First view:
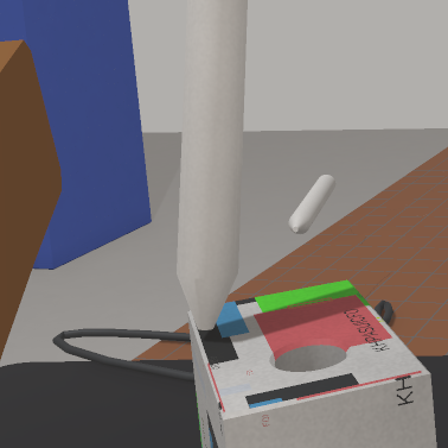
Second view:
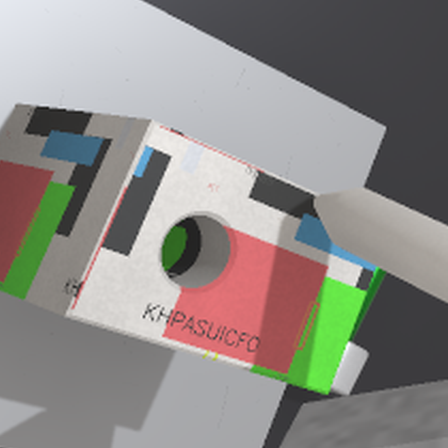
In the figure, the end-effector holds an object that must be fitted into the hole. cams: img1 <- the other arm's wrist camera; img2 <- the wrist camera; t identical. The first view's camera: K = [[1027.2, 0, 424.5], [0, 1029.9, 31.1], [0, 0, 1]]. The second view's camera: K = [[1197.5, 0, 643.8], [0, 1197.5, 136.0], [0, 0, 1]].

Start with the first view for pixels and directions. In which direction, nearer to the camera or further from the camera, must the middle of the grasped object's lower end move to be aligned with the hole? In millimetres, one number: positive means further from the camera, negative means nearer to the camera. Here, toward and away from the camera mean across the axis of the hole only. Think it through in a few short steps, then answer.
The first view: tip at [205, 328], hole at [310, 354]
The second view: tip at [319, 201], hole at [198, 252]
Let g be the gap along the axis, d the offset away from the first view's camera, and s the offset to the right in the first view
s ≈ -17.8 mm
In the first view it looks 7.0 mm out along the axis: 0.93 g + 0.37 d + 0.02 s = 7.0
In the second view it looks 17.0 mm out along the axis: 0.48 g + 0.86 d - 0.19 s = 17.0
Solving: g = 2.1 mm, d = 14.7 mm
Final answer: -14.7
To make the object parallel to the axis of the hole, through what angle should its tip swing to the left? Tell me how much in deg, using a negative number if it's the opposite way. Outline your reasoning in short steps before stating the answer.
Tip at [205, 328]
50 mm back along its center line: [215, 56]
If it were straight, that would be at [177, 58]
The difference has a component of 36.9 px to the right
At about 5.58 px/mm, that's 36.9 / 5.58 = 6.6 mm
Its rear end leans asin(6.6 / 50) = 8° that way, so its tip points to the left
Final answer: -8
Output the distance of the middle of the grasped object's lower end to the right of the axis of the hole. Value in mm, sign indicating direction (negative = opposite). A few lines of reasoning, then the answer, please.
Tip at [205, 328], hole at [310, 354]
Gap along the axis ≈ 2.0 mm
Pushed straight in, it lands at [206, 339]
Its miss has a component of 101.7 px to the left
Scale that way ≈ 5.72 px/mm
Offset = 101.7 / 5.72 = 17.8 mm
Final answer: -17.8
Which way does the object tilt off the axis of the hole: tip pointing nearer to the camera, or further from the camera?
nearer
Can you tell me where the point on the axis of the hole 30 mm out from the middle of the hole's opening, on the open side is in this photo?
[294, 184]
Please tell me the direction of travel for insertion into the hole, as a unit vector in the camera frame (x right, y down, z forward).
[0.08, 0.99, 0.09]
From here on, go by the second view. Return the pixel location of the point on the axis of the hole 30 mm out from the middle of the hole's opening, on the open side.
[294, 277]
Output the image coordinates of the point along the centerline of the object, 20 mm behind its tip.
[389, 235]
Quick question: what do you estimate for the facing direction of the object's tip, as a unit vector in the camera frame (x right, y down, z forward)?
[-0.76, -0.25, 0.60]
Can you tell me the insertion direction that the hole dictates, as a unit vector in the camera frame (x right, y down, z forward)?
[-0.74, -0.06, 0.67]
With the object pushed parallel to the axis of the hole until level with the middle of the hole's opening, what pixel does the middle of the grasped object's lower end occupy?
[313, 200]
